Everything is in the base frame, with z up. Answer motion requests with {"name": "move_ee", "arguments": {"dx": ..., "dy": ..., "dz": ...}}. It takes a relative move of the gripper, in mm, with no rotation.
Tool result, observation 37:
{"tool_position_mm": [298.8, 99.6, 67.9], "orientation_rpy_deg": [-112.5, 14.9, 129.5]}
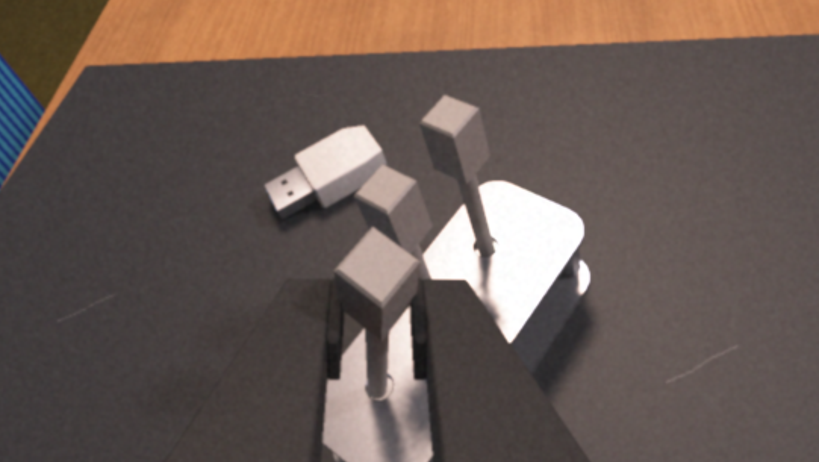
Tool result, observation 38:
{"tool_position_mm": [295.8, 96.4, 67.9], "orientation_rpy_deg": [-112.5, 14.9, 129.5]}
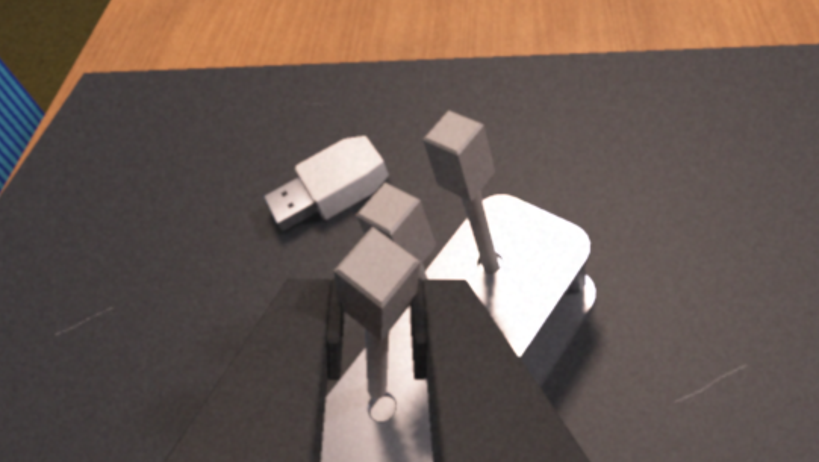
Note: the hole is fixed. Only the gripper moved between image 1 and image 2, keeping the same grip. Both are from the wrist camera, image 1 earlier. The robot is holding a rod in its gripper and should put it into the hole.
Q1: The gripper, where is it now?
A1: [295.8, 96.4, 67.9]
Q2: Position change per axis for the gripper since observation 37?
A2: [-3.0, -3.2, 0.0]
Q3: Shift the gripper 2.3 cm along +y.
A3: {"name": "move_ee", "arguments": {"dx": 0.0, "dy": 23.0, "dz": 0.0}}
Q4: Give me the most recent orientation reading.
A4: [-112.5, 14.9, 129.5]
